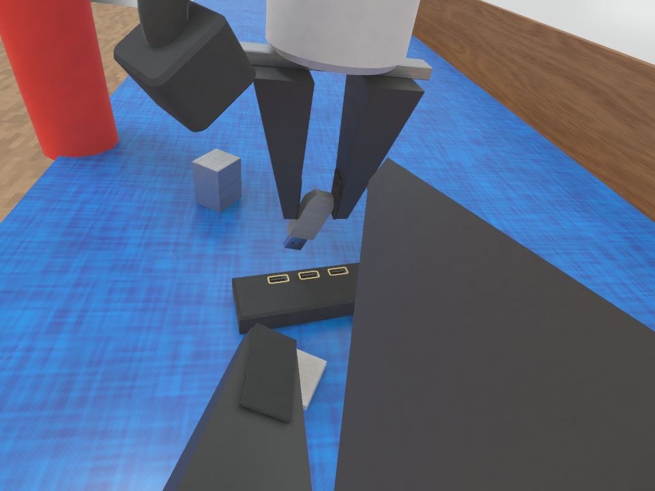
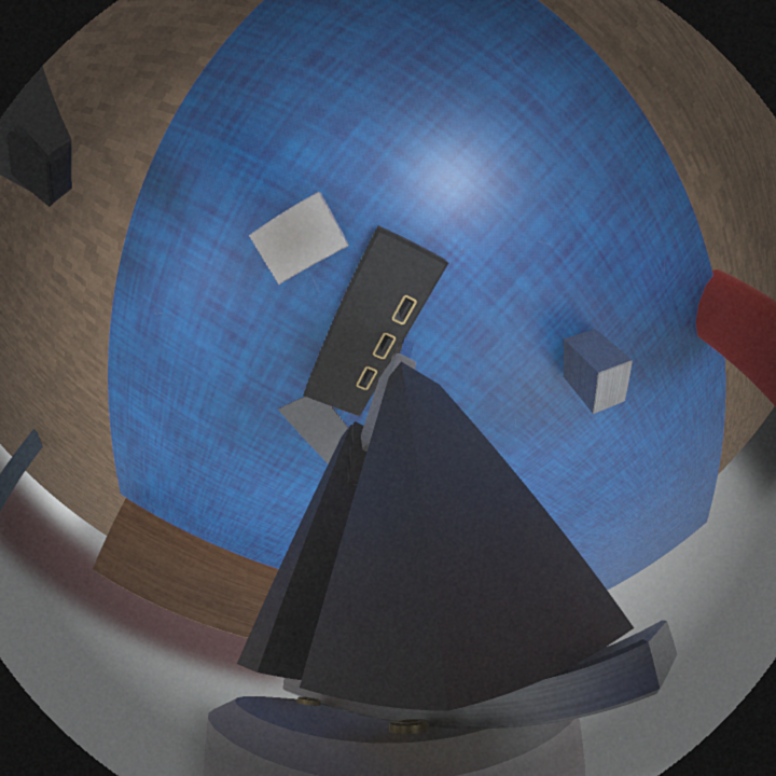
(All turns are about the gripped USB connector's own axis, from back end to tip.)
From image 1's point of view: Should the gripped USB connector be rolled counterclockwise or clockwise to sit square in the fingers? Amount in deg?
Clockwise, 8°
